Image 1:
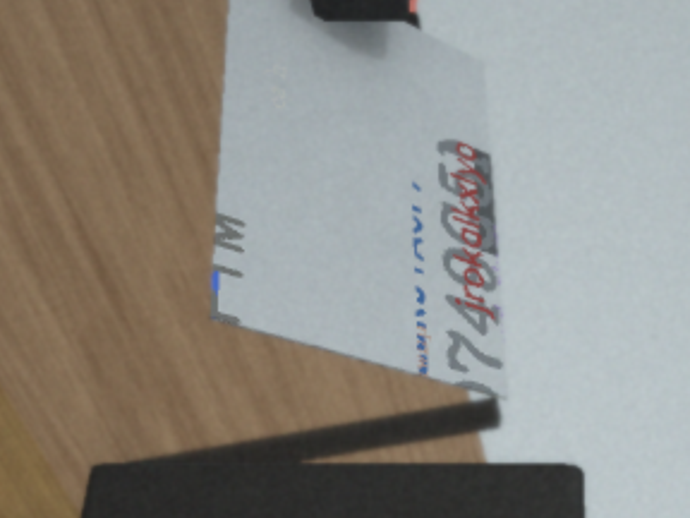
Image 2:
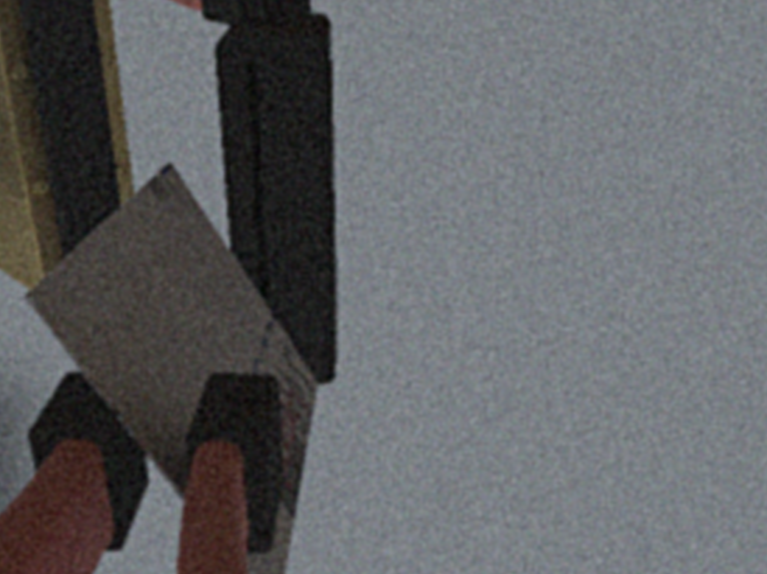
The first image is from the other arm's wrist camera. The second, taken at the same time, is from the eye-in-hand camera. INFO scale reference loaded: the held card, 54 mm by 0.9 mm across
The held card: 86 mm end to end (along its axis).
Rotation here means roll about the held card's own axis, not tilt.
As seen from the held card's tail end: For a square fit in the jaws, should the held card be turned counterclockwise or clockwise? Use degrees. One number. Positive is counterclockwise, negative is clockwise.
-31.4
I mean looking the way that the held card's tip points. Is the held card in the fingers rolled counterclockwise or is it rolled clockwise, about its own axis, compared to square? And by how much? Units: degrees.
counterclockwise, 31.4 deg
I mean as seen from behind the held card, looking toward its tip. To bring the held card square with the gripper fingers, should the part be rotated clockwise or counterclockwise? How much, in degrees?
clockwise, 31.4 deg
